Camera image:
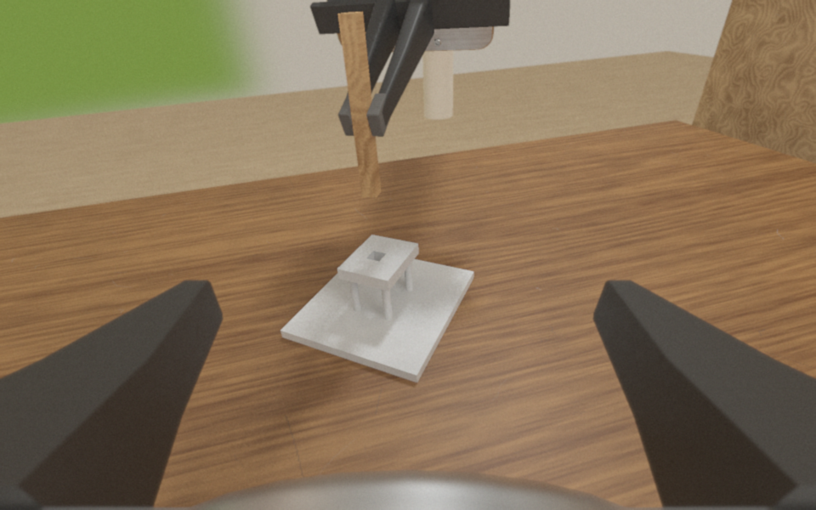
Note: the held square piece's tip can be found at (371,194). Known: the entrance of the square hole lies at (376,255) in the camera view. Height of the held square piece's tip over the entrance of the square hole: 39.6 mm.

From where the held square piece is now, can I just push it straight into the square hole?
No. Roll the held square piece 10° clockwise, as seen from its tail end. Move the held square piece 2 mm to the left and 1 mm nearer to the camera. Then slide it straight in.
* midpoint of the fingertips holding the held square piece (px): (360,126)
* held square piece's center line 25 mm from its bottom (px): (366,149)
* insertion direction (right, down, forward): [0.06, 0.84, 0.55]
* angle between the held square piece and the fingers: 66°
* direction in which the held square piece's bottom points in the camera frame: [0.06, 0.84, 0.55]
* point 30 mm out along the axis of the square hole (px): (370,211)
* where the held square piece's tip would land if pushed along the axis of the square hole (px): (378,254)
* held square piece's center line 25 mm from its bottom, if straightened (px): (366,149)
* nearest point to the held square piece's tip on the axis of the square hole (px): (368,195)
